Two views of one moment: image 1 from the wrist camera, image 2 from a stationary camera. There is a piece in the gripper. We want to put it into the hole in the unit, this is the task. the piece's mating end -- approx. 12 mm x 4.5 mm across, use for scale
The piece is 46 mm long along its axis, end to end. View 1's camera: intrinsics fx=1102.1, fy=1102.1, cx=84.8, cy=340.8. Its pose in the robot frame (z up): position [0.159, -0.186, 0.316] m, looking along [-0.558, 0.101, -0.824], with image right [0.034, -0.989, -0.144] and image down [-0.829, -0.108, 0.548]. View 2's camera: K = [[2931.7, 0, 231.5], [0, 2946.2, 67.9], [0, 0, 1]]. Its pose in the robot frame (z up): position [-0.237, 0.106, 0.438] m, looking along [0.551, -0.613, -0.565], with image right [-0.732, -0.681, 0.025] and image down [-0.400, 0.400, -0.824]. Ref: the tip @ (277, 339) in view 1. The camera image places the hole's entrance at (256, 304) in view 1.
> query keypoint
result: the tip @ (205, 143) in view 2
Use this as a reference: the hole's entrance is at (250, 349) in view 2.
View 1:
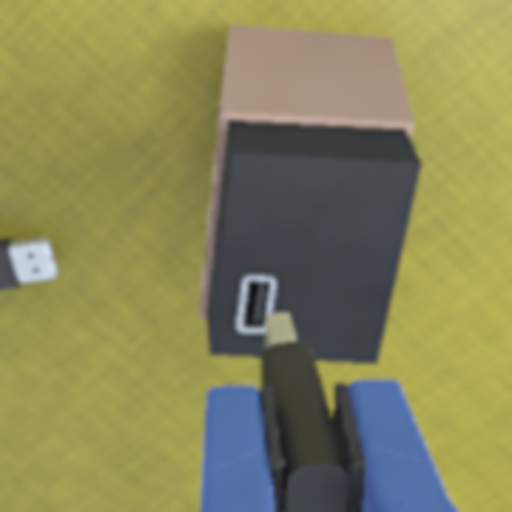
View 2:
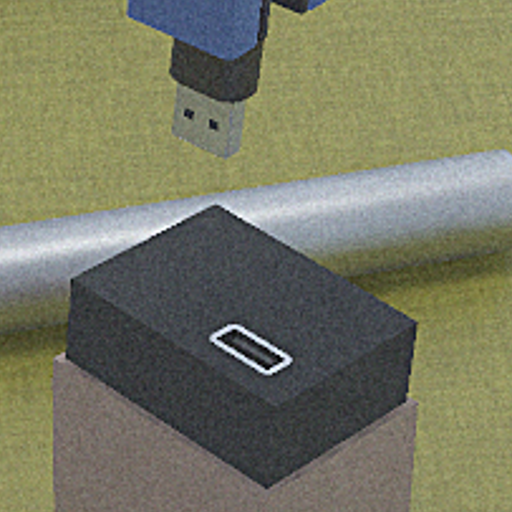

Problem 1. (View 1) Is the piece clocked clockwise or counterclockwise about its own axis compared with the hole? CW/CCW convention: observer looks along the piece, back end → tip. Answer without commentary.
counterclockwise
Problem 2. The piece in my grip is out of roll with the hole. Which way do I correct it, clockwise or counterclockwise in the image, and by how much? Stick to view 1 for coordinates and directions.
Clockwise, by 7°.
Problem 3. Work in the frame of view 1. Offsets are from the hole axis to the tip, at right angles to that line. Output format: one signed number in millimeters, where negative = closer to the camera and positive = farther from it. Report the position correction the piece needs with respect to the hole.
14.5
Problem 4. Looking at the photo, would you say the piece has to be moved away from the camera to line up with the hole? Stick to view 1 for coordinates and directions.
Yes
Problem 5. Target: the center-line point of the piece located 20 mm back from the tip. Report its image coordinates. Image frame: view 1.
(292, 402)
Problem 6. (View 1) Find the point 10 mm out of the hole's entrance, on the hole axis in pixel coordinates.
(259, 329)
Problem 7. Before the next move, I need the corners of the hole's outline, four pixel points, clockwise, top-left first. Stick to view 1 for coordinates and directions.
(248, 280), (271, 281), (264, 328), (241, 327)
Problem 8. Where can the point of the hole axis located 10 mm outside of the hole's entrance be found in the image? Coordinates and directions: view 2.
(255, 303)
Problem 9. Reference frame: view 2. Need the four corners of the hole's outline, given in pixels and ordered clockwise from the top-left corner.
(215, 338), (234, 328), (286, 359), (267, 370)
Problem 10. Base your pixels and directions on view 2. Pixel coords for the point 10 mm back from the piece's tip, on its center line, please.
(211, 93)
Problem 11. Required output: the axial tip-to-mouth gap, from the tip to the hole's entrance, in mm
36.3
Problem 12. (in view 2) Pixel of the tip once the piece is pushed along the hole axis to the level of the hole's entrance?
(188, 313)
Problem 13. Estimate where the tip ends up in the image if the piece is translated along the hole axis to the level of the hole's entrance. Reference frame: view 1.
(261, 246)
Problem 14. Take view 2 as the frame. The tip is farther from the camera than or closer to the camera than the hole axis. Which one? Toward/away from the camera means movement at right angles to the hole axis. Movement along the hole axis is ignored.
farther
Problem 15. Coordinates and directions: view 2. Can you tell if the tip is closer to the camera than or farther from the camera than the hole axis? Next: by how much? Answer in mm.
9.0 mm farther
